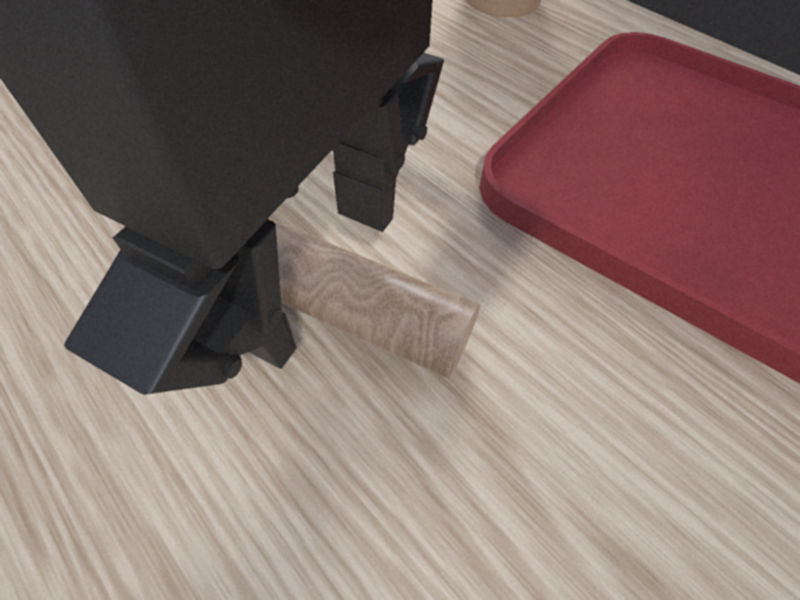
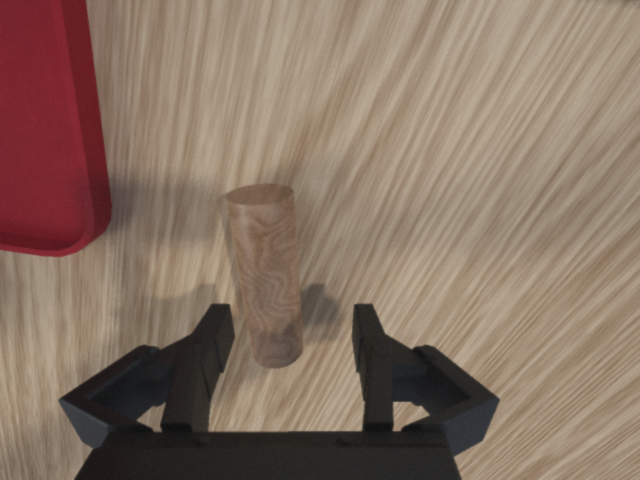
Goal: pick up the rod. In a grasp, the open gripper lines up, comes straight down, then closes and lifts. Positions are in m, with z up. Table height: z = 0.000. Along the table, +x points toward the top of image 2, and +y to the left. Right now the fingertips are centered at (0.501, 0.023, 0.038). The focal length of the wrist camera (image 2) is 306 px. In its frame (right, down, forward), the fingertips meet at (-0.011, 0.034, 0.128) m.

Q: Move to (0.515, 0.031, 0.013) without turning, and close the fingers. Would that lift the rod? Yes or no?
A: Yes

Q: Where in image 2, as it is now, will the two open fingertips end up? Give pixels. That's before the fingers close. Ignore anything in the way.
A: (224, 262) and (330, 262)

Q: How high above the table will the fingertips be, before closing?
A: 0.013 m
